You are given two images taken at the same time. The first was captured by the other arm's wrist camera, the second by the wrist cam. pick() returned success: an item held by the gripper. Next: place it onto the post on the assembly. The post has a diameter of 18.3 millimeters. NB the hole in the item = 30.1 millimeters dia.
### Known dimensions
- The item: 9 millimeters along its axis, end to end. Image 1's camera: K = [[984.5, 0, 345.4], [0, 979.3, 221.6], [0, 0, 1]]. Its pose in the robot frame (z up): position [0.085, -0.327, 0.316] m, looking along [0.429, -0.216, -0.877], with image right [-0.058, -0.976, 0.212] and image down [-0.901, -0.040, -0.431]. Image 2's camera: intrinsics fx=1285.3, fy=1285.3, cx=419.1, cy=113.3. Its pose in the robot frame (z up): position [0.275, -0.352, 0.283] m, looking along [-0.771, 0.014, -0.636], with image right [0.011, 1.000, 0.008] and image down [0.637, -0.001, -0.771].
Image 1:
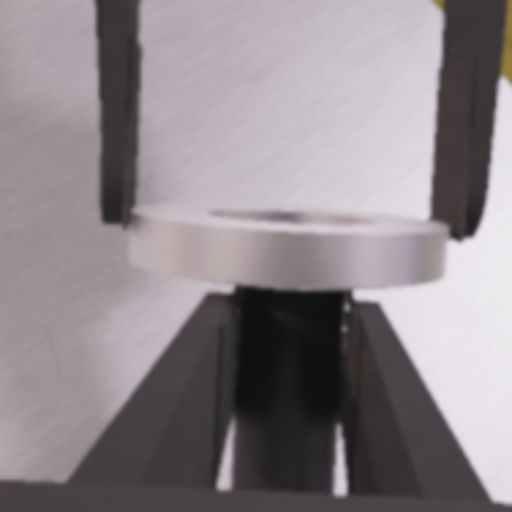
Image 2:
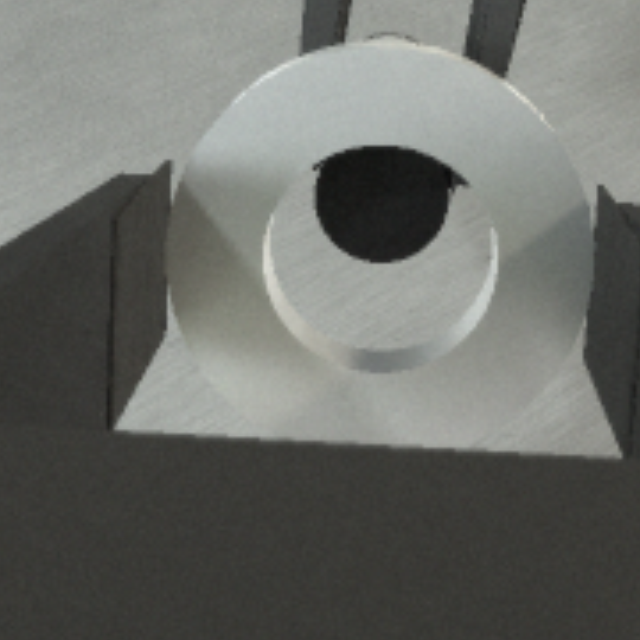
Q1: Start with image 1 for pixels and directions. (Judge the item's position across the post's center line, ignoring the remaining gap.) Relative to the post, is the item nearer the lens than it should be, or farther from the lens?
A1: Farther

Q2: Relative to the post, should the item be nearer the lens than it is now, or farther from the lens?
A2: Nearer

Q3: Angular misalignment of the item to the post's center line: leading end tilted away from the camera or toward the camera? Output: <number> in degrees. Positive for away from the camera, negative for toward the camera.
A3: 0

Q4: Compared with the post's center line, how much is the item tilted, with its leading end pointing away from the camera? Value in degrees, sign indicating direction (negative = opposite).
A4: 0

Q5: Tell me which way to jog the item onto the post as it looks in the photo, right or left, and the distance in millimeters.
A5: Right, 1 millimeter

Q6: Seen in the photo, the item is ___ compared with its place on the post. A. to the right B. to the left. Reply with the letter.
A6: B
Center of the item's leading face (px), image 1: (289, 265)
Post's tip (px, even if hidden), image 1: (294, 279)
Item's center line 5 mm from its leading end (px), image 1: (290, 237)
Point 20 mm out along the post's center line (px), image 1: (300, 161)
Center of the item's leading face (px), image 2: (381, 243)
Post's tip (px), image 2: (381, 197)
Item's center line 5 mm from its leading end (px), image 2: (381, 253)
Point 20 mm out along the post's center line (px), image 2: (379, 234)
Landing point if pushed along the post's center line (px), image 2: (381, 240)
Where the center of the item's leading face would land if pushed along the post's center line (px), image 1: (288, 274)

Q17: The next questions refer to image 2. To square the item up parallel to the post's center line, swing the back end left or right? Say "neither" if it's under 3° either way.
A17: neither
